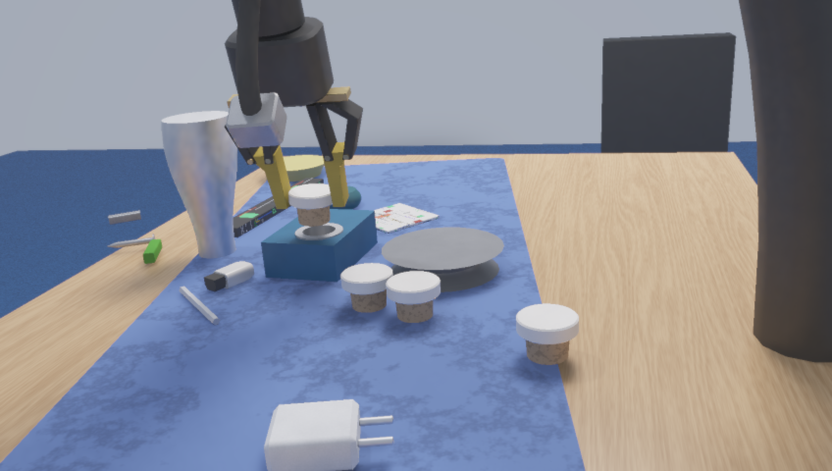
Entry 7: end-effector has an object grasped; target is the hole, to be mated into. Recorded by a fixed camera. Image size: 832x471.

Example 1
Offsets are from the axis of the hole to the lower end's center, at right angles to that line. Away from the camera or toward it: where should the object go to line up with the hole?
Away from it
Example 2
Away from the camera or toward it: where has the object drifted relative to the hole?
Toward it
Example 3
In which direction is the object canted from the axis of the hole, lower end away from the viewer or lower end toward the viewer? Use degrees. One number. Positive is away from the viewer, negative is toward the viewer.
2.5
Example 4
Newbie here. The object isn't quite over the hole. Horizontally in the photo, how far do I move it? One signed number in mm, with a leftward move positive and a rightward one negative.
-3.0 mm
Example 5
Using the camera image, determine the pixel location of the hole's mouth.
(318, 230)
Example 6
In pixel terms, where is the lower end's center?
(314, 221)
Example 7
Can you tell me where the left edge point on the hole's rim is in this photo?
(302, 232)
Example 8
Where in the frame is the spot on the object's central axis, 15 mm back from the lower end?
(313, 204)
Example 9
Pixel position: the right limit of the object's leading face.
(329, 219)
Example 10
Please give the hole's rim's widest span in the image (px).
33 px
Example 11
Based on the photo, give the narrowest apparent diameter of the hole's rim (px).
10 px
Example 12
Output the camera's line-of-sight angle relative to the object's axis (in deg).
70.2 deg
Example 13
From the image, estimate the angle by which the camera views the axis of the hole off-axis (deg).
72.0 deg
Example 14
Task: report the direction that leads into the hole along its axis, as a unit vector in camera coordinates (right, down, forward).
[0.06, 0.94, 0.32]
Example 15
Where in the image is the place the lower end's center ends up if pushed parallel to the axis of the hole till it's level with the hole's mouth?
(315, 233)
